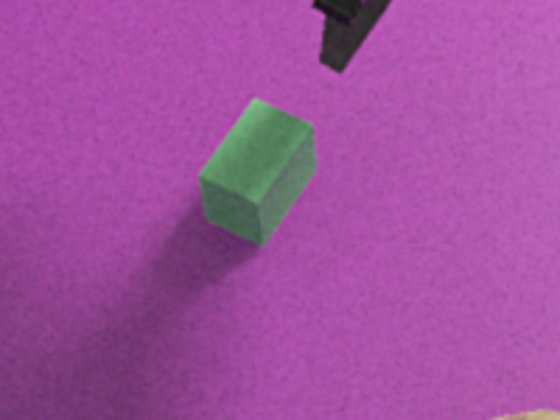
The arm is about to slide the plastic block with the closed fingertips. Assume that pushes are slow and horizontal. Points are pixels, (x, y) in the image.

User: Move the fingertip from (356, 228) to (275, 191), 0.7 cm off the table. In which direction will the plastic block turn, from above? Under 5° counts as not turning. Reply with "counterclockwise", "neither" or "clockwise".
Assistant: neither
